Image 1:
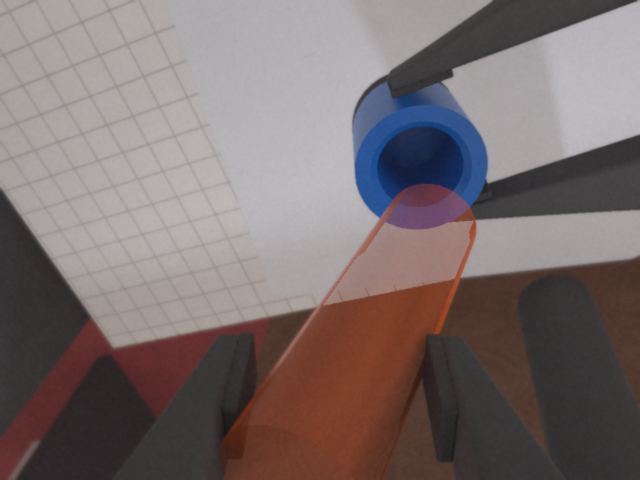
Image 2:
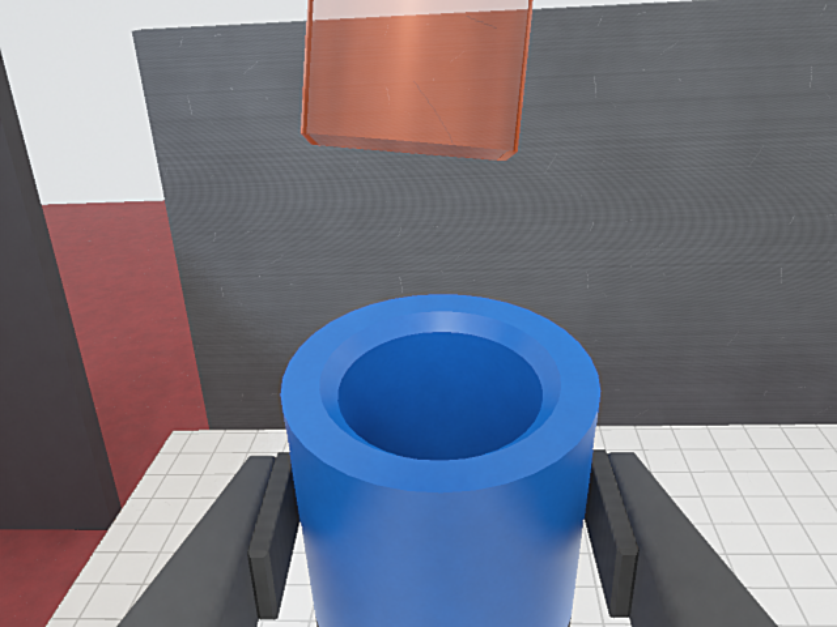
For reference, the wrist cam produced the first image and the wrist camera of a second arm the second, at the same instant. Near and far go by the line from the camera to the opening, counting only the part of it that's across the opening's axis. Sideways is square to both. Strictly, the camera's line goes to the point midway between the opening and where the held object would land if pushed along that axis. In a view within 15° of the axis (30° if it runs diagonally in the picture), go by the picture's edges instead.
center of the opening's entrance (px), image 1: [420, 170]
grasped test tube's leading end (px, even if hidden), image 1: [431, 223]
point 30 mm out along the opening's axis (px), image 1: [436, 215]
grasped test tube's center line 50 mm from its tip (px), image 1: [363, 351]
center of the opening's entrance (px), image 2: [439, 375]
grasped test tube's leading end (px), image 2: [408, 152]
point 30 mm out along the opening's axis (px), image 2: [436, 136]
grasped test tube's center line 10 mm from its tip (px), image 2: [416, 52]
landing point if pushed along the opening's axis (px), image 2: [416, 367]
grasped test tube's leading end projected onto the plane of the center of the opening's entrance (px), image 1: [417, 181]

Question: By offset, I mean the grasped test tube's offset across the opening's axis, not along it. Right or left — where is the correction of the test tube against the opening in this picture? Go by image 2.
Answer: Right

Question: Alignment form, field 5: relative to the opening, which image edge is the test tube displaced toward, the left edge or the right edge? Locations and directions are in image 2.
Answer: Left edge

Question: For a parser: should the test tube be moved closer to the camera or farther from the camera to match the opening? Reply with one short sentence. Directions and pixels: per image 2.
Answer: It should be moved closer to the camera.

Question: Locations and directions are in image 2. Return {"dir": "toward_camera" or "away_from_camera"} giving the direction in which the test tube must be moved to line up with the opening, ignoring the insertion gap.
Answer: {"dir": "toward_camera"}

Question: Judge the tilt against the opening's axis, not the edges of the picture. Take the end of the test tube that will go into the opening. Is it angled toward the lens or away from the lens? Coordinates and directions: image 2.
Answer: Toward the lens

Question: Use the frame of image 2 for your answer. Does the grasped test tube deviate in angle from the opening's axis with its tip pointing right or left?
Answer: left

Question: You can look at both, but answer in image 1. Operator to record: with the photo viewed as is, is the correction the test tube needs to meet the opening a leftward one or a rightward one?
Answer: Rightward

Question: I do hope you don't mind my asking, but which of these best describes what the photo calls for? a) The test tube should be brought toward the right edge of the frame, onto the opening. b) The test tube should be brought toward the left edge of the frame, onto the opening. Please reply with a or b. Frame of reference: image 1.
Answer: a
